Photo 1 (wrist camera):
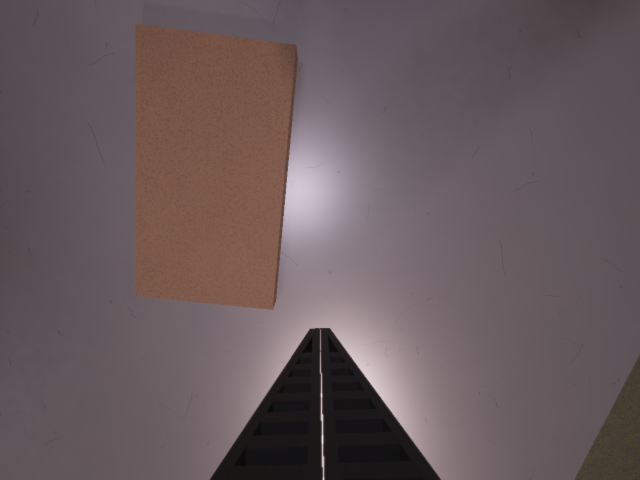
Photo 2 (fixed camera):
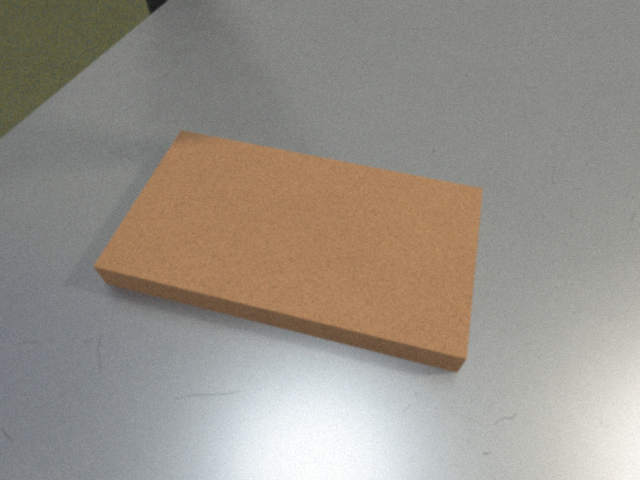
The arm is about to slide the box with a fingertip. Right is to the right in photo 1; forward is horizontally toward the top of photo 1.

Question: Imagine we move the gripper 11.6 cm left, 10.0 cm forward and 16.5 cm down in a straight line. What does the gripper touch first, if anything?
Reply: The box
